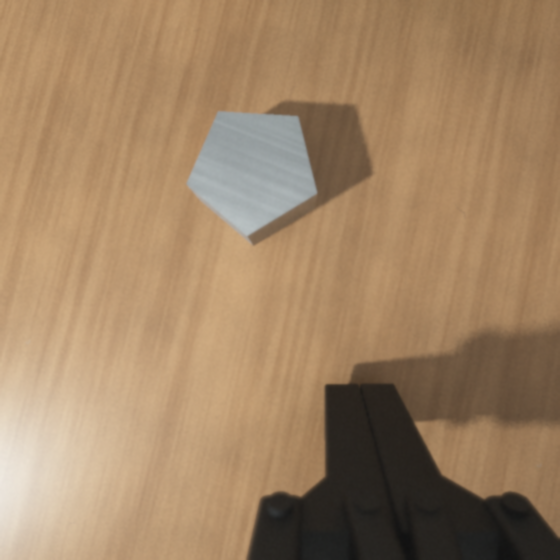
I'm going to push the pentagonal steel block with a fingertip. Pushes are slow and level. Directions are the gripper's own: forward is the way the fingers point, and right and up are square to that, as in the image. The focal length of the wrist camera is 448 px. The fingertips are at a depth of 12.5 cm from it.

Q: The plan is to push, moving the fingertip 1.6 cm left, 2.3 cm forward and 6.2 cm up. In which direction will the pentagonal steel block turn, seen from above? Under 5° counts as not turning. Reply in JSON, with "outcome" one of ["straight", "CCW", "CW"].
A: {"outcome": "CCW"}

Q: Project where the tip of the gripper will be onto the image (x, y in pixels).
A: (298, 179)
